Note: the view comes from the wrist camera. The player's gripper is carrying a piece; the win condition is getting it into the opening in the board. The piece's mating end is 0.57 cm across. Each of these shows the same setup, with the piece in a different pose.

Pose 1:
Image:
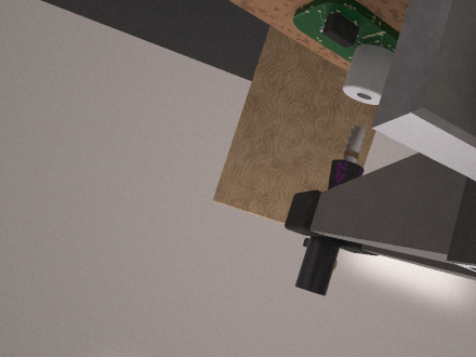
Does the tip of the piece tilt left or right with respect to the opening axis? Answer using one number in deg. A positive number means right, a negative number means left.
-2

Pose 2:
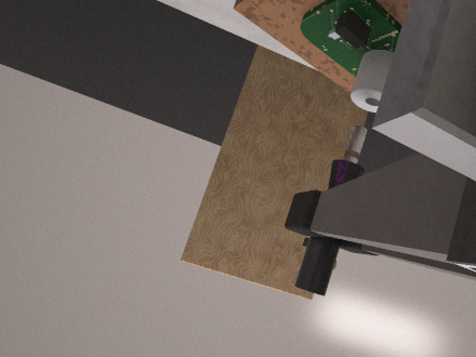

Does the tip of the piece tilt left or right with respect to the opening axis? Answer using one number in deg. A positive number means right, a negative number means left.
0

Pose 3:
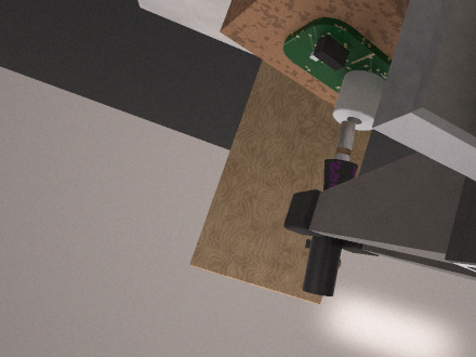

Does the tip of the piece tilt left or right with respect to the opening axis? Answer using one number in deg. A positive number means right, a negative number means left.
-7

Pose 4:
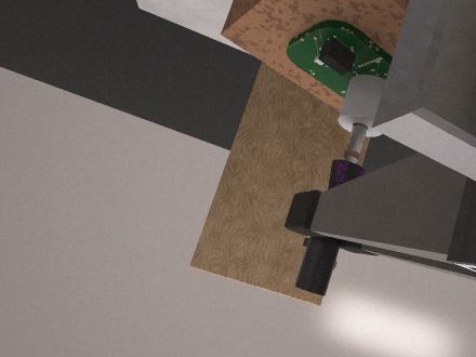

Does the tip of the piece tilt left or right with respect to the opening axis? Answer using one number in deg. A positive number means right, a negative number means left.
0

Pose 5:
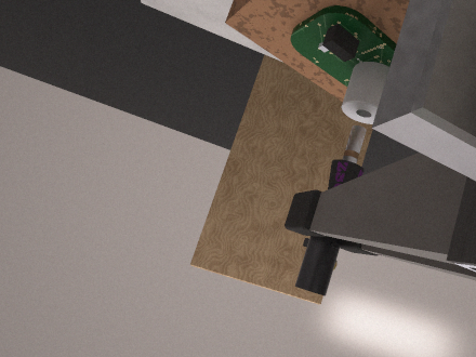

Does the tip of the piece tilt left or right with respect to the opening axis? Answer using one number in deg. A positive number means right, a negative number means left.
0

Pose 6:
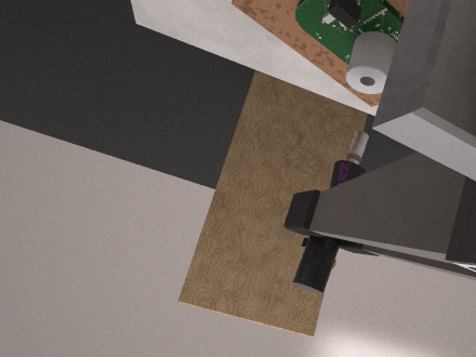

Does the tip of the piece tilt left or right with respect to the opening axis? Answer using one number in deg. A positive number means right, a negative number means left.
+5

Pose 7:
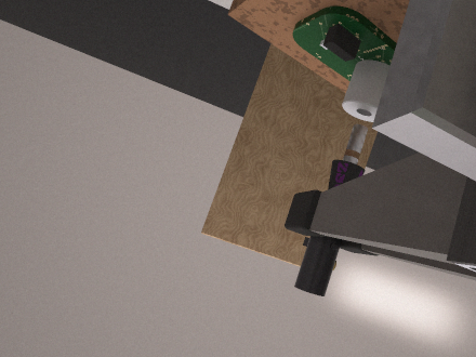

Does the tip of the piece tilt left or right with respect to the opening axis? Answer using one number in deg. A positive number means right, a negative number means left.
-2

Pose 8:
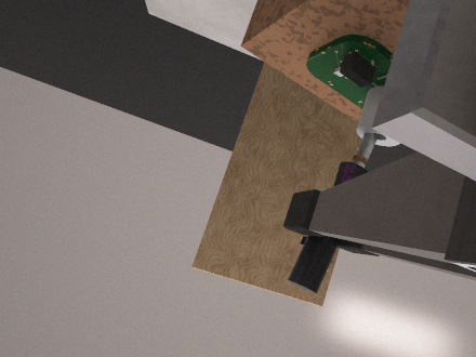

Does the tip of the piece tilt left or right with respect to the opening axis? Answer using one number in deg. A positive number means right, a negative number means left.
+7
